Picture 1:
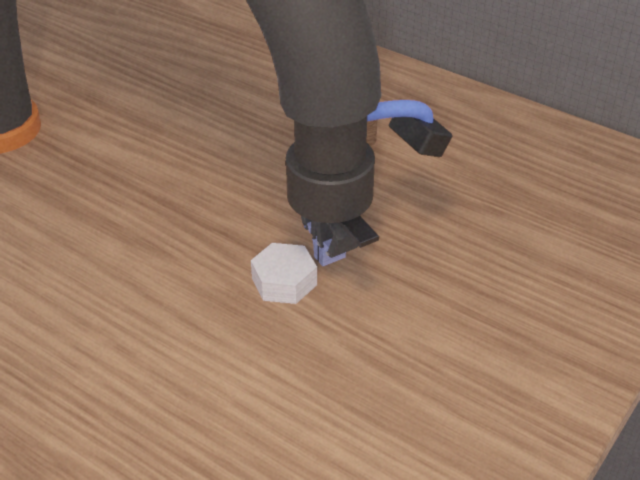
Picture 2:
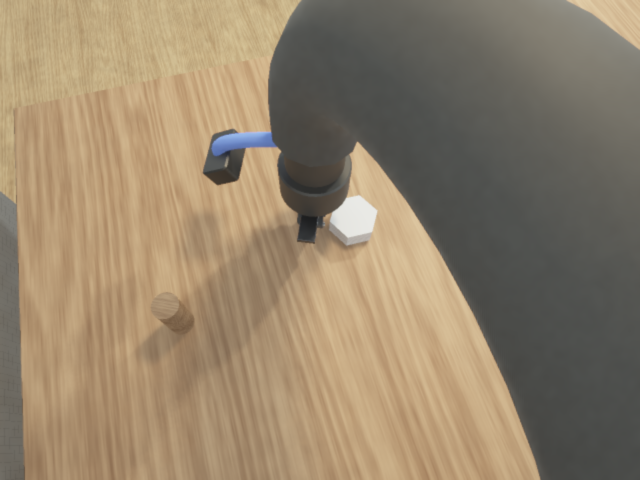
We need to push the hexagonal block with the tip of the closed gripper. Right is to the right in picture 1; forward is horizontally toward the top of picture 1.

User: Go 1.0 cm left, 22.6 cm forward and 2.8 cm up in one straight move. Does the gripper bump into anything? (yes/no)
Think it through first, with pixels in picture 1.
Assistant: Path of the gripper's tip: [329, 256] to [318, 91]
Height above the table: 0.7 cm to 3.5 cm
Nothing is in the way.
Answer: no
